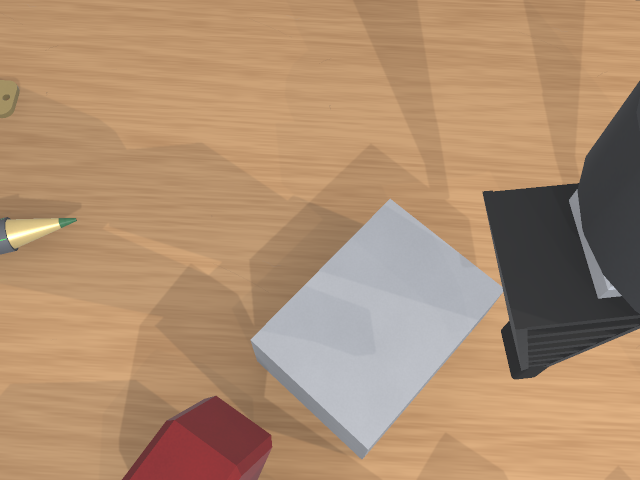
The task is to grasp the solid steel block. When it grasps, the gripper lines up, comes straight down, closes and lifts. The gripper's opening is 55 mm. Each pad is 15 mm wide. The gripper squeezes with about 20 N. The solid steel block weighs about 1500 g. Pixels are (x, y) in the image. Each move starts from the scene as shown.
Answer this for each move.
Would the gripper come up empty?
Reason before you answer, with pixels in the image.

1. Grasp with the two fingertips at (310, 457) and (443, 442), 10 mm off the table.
Way in: clear.
The fingers overlap it by 25 mm from their tips.
They meet a corner or a slope.
That's too steep for friction to hold.
Answer: Yes

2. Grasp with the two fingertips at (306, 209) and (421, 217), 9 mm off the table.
Way in: clear.
The fingers overlap it by 26 mm from their tips.
They meet a corner or a slope.
That's too steep for friction to hold.
Answer: Yes
